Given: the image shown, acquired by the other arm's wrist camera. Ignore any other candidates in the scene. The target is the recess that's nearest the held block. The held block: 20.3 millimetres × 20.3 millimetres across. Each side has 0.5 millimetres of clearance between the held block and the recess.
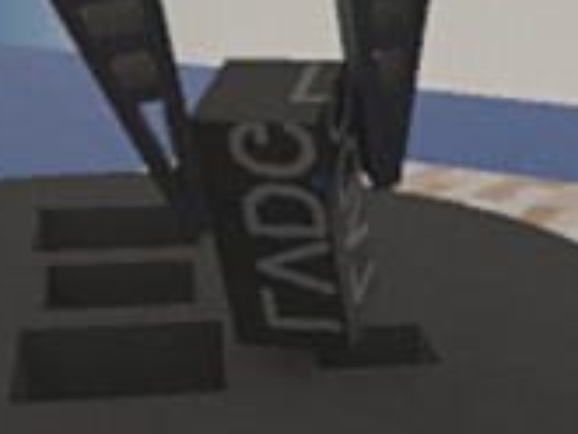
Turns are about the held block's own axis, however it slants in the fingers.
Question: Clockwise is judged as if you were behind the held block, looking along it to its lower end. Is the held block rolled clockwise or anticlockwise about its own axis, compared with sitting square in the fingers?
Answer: Clockwise

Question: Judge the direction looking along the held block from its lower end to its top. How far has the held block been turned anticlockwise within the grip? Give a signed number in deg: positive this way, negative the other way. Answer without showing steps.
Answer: +29
